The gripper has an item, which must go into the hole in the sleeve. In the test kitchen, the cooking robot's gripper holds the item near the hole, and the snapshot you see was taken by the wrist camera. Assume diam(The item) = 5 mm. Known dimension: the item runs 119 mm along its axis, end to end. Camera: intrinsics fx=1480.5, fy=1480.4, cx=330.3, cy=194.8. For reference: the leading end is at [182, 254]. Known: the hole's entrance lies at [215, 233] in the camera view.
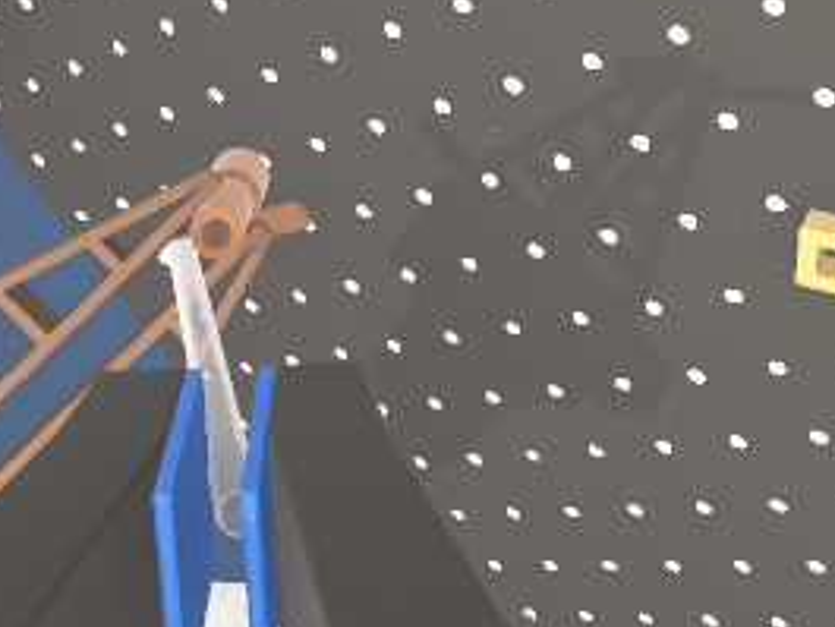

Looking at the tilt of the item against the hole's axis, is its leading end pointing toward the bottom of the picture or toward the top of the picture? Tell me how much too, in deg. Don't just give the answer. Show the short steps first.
Leading end at [182, 254]
50 mm back along its center line: [199, 330]
If it were straight, that would be at [144, 332]
The difference has a component of 1.4 px toward the top of the picture
At about 6.55 px/mm, that's 1.4 / 6.55 = 0.2 mm
Its rear end leans asin(0.2 / 50) = 0° that way
=> 0 degrees
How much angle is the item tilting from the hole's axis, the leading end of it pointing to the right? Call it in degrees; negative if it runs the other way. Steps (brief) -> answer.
Leading end at [182, 254]
50 mm back along its center line: [199, 330]
If it were straight, that would be at [144, 332]
The difference has a component of 54.8 px to the right
At about 6.78 px/mm, that's 54.8 / 6.78 = 8.1 mm
Its rear end leans asin(8.1 / 50) = 9° that way, so its leading end points to the left
=> -9
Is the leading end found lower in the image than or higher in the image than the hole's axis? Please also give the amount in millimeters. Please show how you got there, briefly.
Leading end at [182, 254], hole at [215, 233]
Gap along the axis ≈ 2.5 mm
Pushed straight in, it lands at [184, 251]
Its miss has a component of 17.3 px toward the bottom of the picture
Scale that way ≈ 5.37 px/mm
Offset = 17.3 / 5.37 = 3.2 mm
=> Lower, 3.2 mm
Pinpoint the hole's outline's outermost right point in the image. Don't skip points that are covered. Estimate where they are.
[231, 234]
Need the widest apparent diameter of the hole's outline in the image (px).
32 px
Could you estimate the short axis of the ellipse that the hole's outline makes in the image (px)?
31 px
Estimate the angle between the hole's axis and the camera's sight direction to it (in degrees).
14 degrees
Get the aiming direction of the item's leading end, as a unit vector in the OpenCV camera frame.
[-0.15, -0.19, 0.97]
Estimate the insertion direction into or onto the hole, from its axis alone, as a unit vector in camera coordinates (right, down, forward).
[0.02, -0.19, 0.98]
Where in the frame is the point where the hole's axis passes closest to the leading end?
[214, 237]
